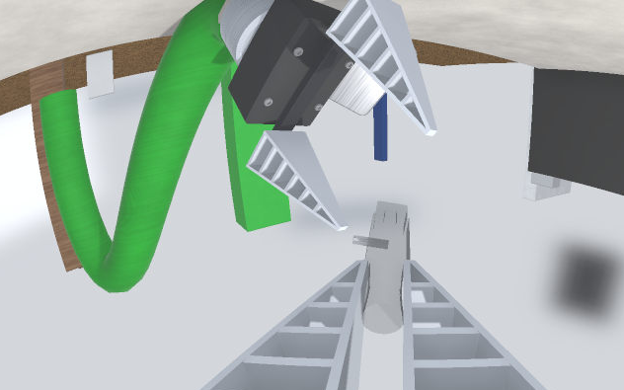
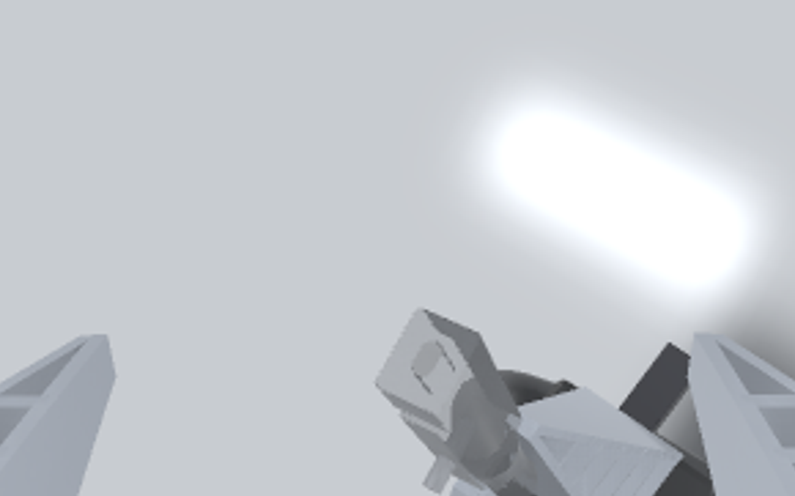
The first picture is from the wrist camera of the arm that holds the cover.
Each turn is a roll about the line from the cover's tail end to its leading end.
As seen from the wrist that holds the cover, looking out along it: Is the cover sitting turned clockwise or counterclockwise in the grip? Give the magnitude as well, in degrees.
clockwise, 10°
